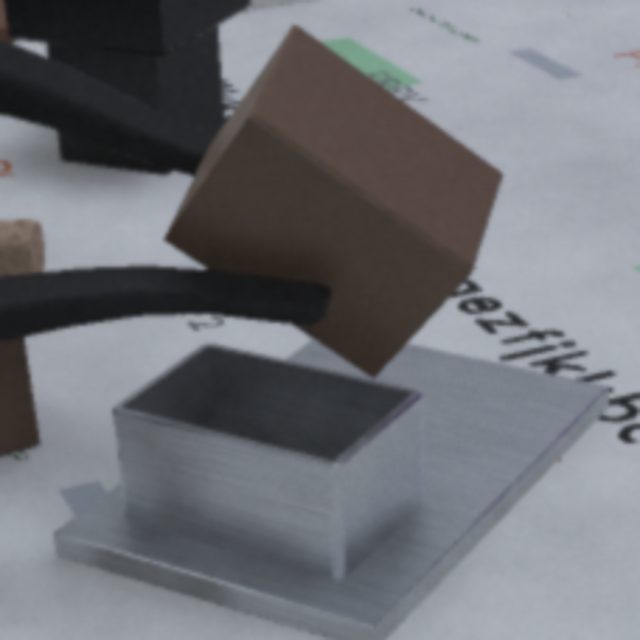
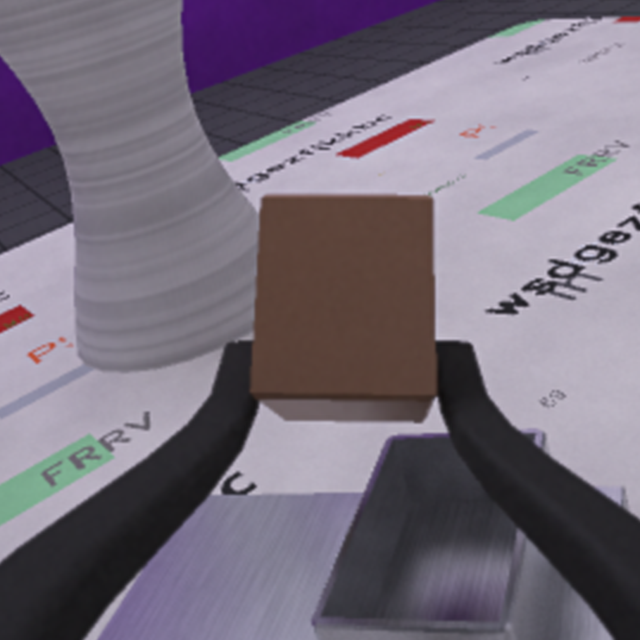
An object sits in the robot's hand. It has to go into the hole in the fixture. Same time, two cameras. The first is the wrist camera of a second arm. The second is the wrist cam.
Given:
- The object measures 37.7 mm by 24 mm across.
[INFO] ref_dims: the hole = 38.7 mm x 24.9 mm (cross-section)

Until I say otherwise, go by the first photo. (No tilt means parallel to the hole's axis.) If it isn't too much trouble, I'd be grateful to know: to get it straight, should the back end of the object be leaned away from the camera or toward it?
Away
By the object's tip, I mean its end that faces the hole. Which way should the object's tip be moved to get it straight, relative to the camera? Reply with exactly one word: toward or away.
toward
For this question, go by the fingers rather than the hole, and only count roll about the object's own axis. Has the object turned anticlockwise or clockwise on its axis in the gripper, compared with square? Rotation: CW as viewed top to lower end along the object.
clockwise
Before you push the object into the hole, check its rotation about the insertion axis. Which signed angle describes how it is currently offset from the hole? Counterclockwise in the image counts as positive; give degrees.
+20°
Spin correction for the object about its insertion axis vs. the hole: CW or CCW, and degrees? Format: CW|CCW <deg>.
CW 20
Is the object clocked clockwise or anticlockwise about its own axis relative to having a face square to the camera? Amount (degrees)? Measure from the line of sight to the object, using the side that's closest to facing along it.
anticlockwise, 10°
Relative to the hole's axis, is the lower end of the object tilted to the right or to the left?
left
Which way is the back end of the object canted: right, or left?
It's canted right.
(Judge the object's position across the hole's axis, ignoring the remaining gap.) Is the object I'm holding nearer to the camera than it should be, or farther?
It's farther than it should be.
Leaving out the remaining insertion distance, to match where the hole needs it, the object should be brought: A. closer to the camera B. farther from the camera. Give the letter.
A
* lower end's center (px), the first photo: (289,264)
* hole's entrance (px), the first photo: (267,399)
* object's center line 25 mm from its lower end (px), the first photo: (374,157)
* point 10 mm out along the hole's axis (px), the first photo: (263,340)
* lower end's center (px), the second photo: (349,412)
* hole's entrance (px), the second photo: (437,516)
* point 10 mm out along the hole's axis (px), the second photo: (421,460)
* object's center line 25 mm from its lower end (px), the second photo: (351,245)
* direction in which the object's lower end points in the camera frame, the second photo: [-0.02, 0.93, -0.36]
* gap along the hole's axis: 18.9 mm
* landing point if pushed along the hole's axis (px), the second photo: (381,518)
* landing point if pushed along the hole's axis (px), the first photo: (294,376)
